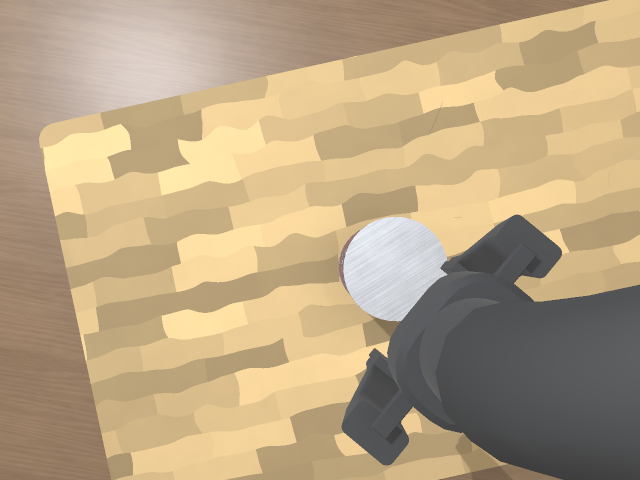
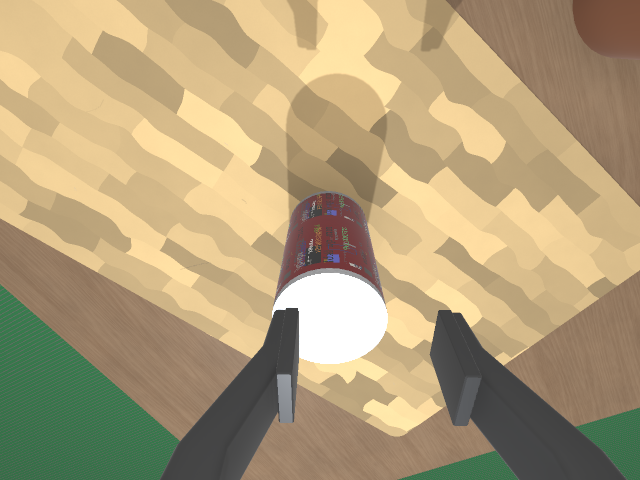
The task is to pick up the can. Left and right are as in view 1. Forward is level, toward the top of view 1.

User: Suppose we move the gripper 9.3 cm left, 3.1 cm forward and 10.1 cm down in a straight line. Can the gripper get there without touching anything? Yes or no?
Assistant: No
